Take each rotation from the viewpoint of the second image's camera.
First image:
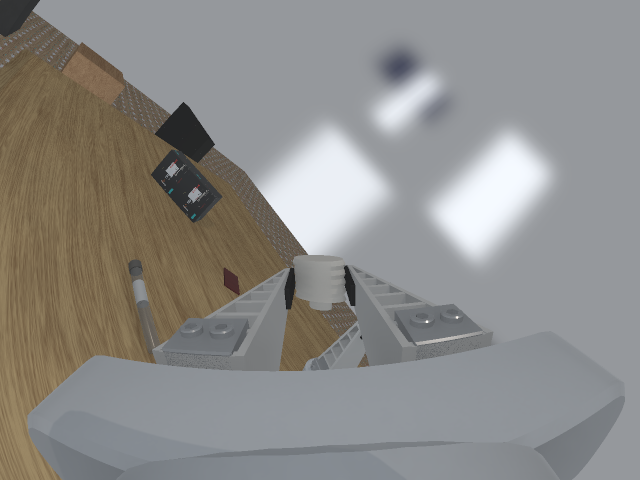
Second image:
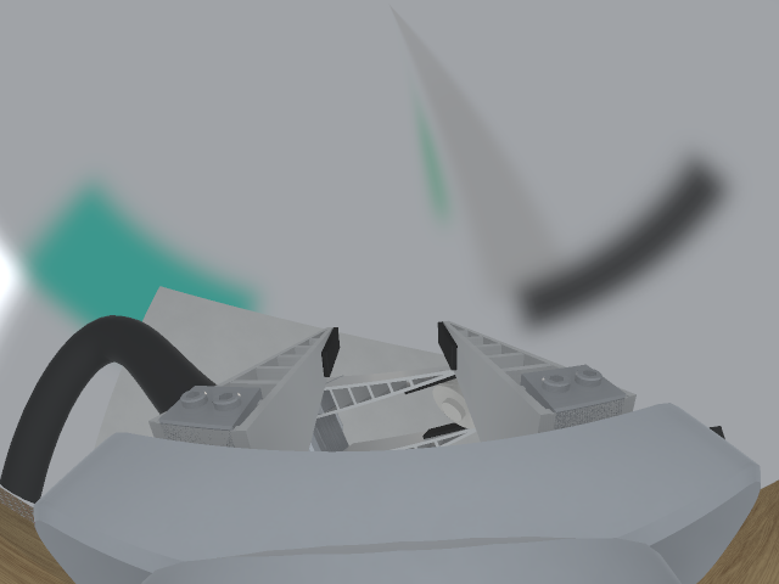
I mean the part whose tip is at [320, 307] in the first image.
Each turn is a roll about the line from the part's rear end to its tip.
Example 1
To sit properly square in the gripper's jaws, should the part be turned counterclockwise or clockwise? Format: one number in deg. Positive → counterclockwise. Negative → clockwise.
-27.0

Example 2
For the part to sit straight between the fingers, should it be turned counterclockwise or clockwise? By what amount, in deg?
27.0° clockwise
